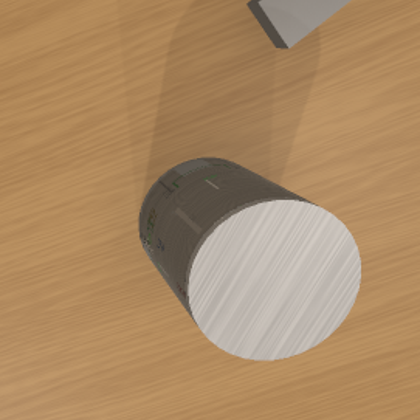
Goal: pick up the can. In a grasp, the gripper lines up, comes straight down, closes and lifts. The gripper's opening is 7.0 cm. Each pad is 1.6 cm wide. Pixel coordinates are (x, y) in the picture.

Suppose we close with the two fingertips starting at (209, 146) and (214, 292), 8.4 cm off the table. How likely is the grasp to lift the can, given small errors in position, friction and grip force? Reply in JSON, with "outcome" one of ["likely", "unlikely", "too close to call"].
{"outcome": "unlikely"}
